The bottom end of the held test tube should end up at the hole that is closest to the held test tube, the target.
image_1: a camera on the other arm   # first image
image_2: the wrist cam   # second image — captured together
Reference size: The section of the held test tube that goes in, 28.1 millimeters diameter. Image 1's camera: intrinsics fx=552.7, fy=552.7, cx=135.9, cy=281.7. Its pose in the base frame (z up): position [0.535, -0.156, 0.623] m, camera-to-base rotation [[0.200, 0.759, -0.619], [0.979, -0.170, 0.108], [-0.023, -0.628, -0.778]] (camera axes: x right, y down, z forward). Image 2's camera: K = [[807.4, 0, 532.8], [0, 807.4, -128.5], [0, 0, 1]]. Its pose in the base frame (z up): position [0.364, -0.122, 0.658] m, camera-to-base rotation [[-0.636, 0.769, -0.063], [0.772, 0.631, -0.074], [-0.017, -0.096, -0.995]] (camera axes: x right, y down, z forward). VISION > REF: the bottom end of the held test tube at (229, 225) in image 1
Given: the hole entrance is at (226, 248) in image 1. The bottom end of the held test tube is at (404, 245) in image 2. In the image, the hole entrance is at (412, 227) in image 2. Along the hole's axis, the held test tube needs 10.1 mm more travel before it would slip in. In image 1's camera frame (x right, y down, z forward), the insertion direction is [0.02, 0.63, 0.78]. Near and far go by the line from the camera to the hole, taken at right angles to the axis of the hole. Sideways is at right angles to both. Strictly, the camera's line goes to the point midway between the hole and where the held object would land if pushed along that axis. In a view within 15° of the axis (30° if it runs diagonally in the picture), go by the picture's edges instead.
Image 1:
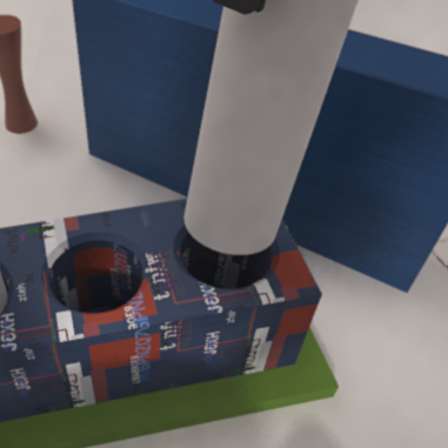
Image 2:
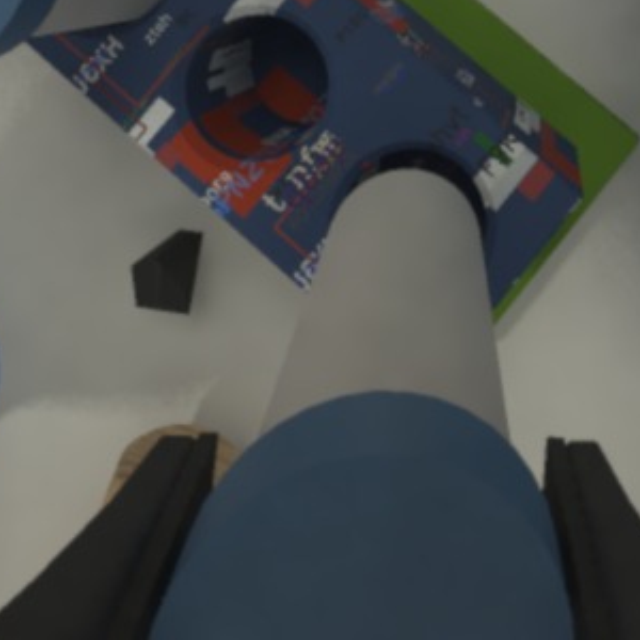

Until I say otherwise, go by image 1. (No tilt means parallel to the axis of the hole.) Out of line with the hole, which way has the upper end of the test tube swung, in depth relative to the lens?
Away from the lens
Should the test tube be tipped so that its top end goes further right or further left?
left
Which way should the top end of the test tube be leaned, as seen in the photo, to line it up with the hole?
Left
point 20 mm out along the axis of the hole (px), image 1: (233, 202)
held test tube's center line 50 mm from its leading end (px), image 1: (272, 65)
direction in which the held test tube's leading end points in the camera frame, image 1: [-0.08, 0.69, 0.71]
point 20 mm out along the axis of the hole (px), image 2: (392, 267)
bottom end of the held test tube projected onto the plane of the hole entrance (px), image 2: (413, 226)
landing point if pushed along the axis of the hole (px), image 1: (226, 247)
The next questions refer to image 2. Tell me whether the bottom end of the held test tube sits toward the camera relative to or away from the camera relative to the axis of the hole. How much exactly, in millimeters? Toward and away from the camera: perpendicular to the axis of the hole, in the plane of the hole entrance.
toward, 0.3 mm
